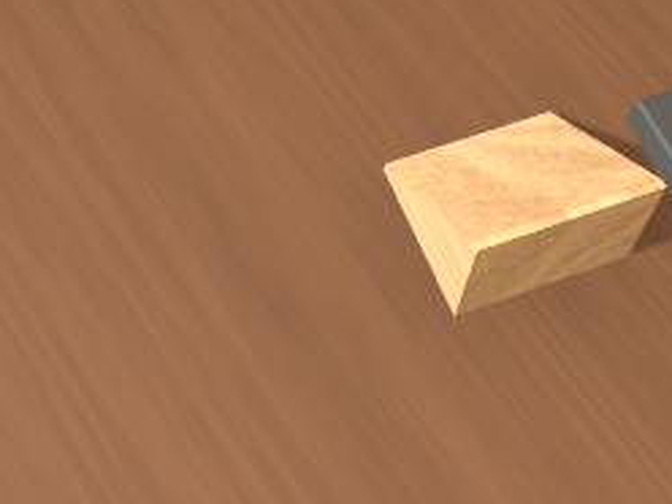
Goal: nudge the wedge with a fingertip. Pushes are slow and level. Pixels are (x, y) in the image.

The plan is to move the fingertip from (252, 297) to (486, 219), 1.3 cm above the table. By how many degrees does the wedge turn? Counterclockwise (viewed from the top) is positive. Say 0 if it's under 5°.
0
